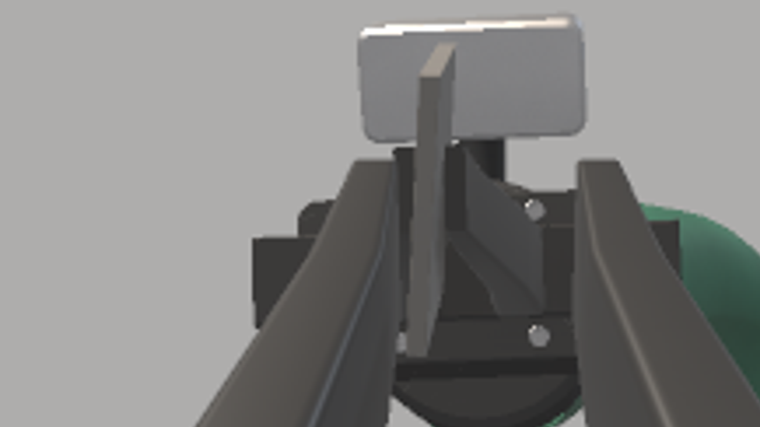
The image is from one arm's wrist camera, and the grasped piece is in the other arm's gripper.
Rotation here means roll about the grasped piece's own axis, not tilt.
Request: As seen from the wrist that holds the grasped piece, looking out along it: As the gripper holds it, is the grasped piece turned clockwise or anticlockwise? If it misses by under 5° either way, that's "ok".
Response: anticlockwise

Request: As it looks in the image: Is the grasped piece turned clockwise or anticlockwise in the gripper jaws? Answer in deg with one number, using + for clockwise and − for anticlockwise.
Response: 6

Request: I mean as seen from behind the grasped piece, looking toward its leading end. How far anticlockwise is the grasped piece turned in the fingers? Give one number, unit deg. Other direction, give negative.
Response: 6
